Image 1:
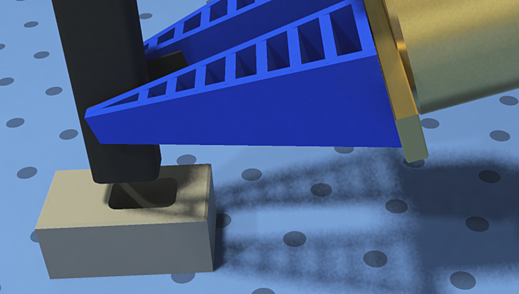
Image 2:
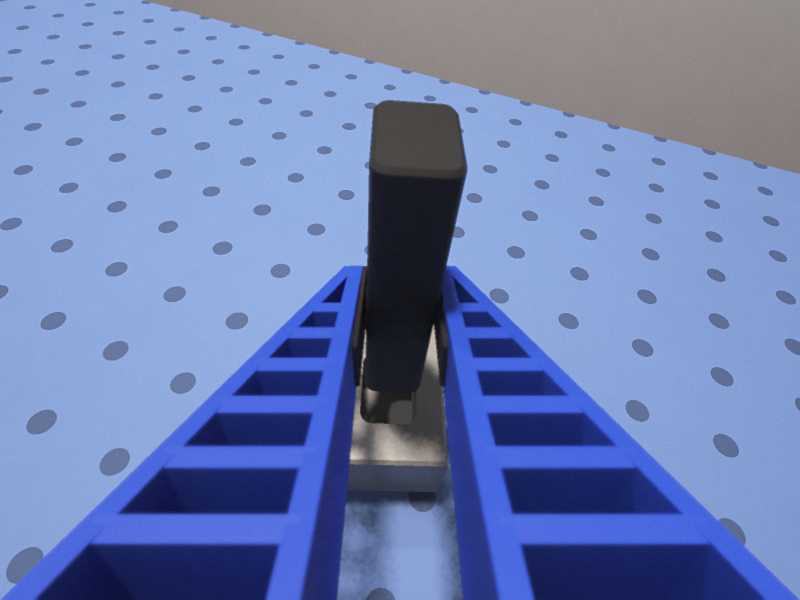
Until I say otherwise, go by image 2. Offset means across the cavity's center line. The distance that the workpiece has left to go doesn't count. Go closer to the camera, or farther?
Closer.
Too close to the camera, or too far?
Too far.
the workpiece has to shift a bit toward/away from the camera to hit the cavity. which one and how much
toward, 4.3 mm
